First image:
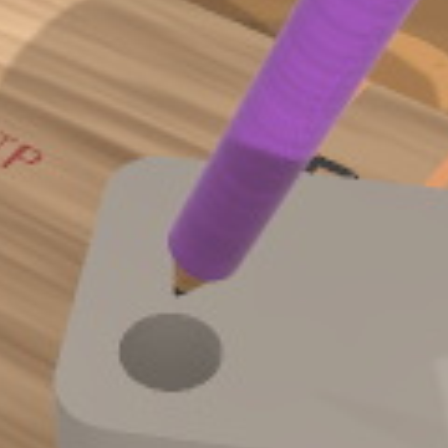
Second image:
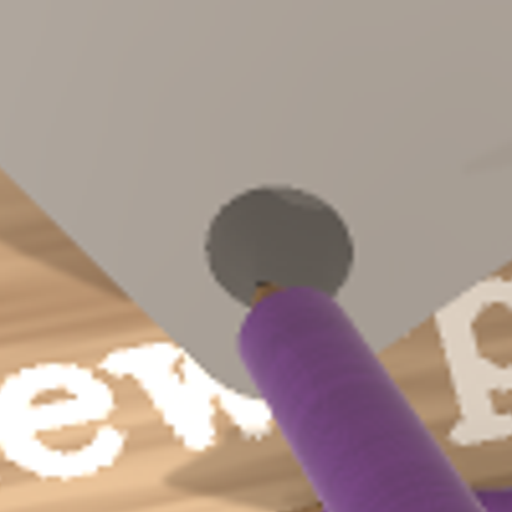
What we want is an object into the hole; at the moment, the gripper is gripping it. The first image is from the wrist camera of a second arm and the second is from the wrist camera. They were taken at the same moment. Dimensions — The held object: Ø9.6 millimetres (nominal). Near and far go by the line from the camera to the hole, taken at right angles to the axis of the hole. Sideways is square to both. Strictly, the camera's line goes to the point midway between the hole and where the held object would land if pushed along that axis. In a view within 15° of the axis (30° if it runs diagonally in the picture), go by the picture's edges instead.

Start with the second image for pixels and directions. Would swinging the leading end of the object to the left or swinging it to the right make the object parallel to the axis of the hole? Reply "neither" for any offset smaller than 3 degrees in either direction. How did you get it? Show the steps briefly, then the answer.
Leading end at (261, 285)
30 mm back along its center line: (347, 421)
If it were straight, that would be at (202, 443)
The difference has a component of 128.6 px to the right
At about 12.91 px/mm, that's 128.6 / 12.91 = 10.0 mm
Its tail end leans asin(10.0 / 30) = 19° that way, so its leading end points to the left
So: right
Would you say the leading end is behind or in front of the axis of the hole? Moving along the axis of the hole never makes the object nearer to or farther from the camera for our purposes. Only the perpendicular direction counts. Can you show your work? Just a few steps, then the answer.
The second image: leading end at (261, 285), hole at (279, 251)
The first image: leading end at (177, 293), hole at (170, 351)
Let g be the gap along the axis, d the offset away from the second image's camera, and s the offset to the right in the second image
s ≈ -0.5 mm
In the second image it looks 3.6 mm out along the axis: 0.43 g + 0.9 d = 3.6
In the first image it looks 7.5 mm out along the axis: 0.66 g - 0.3 d - 0.69 s = 7.5
Solving: g = 10.4 mm, d = -1.0 mm
So: in front
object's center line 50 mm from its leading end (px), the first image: (316, 64)
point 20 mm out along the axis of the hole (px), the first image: (172, 243)
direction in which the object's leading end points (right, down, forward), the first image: [-0.29, 0.37, 0.88]
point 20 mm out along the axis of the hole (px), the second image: (246, 341)
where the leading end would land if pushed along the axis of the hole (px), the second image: (278, 241)
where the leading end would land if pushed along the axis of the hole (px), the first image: (176, 347)
